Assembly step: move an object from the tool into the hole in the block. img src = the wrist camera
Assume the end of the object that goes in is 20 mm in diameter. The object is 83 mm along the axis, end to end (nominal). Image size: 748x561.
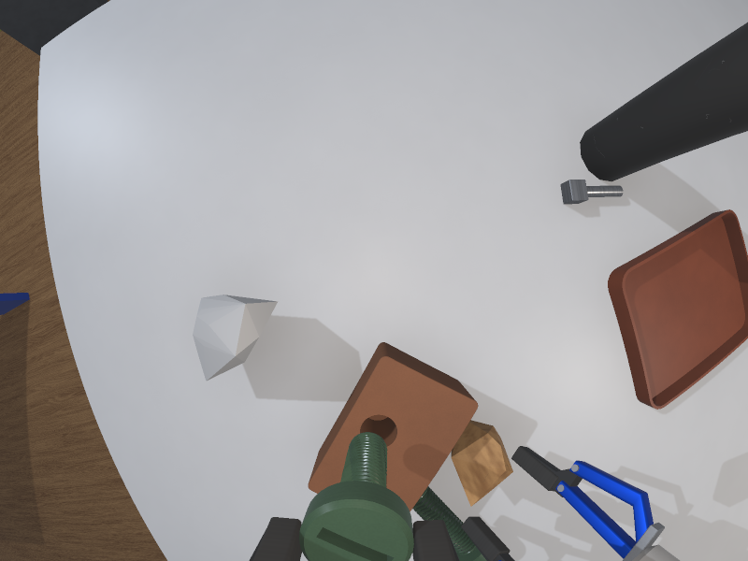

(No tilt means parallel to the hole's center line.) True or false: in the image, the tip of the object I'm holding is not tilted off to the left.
True
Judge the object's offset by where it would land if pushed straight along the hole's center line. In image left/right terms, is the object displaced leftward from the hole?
Yes
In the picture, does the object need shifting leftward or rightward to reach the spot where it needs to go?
It needs shifting rightward.
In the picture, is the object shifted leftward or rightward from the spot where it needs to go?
It's shifted leftward.
